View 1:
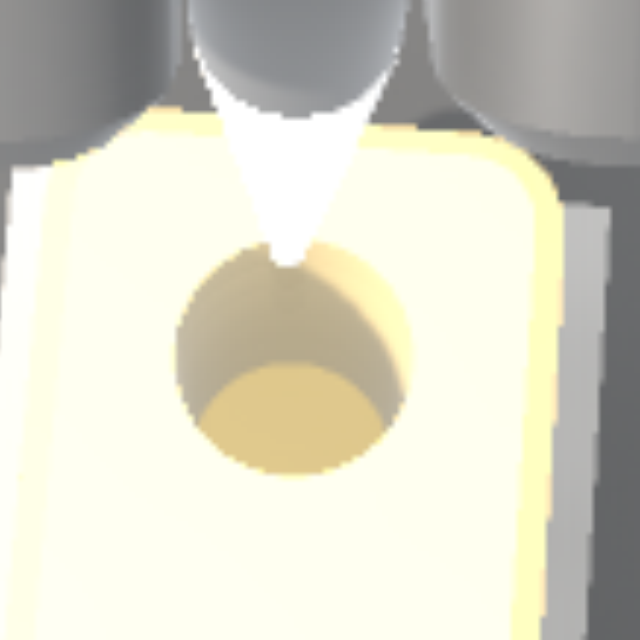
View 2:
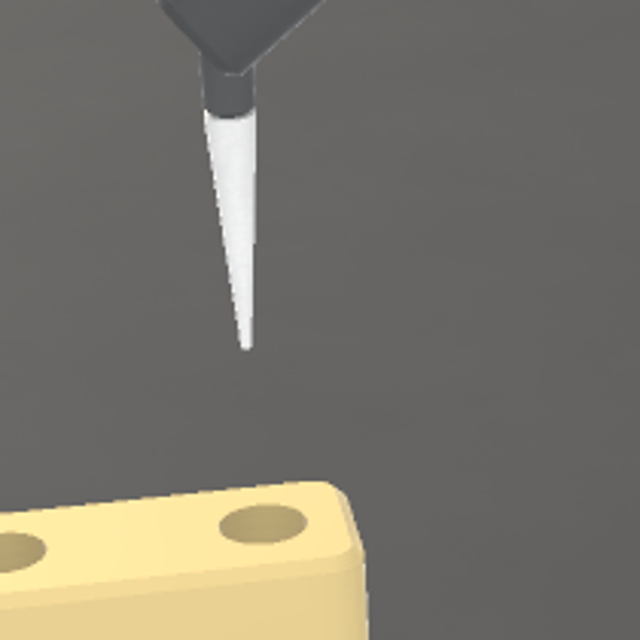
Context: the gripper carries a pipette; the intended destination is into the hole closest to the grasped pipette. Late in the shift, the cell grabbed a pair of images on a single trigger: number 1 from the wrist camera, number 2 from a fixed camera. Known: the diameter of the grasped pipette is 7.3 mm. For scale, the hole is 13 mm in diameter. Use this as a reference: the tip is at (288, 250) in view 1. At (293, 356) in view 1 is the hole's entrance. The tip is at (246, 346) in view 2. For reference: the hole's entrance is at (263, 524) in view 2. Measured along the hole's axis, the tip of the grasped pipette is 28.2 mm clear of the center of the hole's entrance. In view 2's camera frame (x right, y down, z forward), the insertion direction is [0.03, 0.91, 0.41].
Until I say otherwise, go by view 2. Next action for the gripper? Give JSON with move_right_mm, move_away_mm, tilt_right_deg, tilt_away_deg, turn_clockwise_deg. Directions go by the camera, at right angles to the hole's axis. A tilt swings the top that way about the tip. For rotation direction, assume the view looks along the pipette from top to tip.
{"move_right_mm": 0.7, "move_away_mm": -0.3, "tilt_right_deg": 0, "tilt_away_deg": 0, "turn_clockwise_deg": 0}
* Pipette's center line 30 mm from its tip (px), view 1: (295, 65)
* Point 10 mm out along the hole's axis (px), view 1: (295, 318)
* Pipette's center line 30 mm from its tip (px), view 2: (232, 149)
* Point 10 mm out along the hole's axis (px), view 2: (258, 462)
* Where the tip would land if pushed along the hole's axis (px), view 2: (258, 523)
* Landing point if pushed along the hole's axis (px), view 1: (286, 367)
